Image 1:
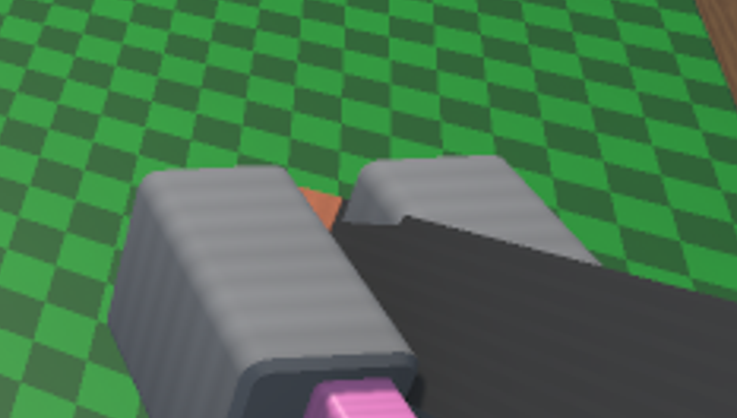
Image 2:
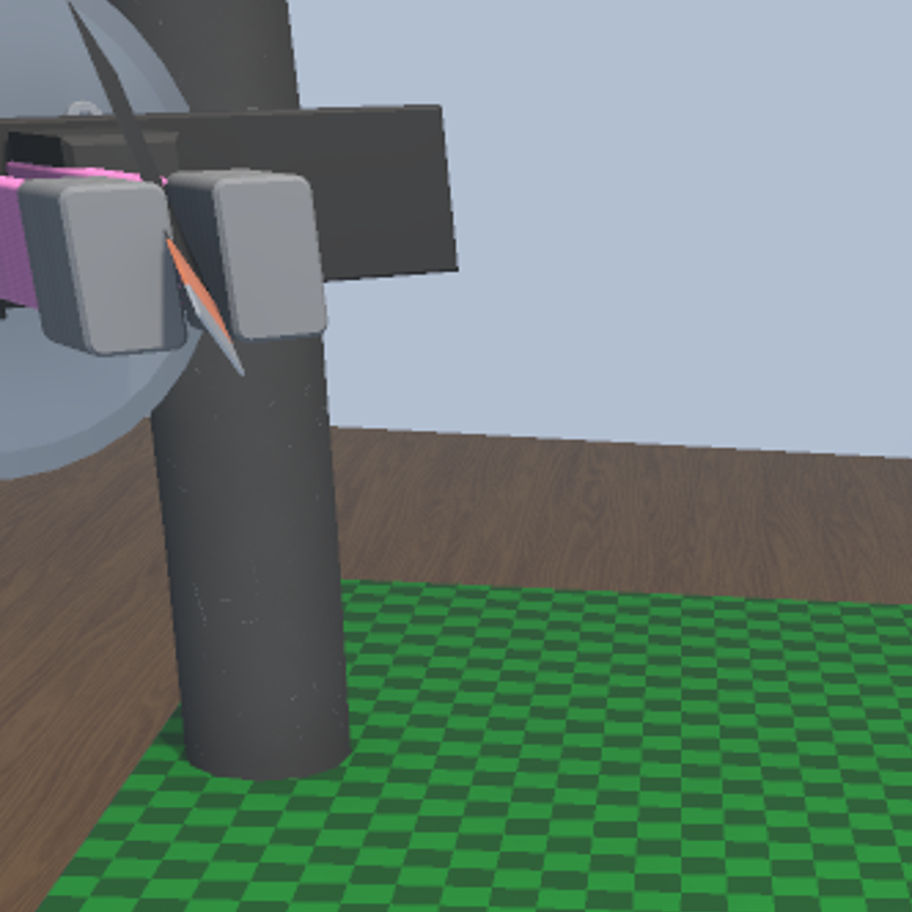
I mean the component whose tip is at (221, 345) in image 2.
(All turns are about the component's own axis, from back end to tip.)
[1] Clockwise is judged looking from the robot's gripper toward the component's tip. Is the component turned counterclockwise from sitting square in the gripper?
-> No
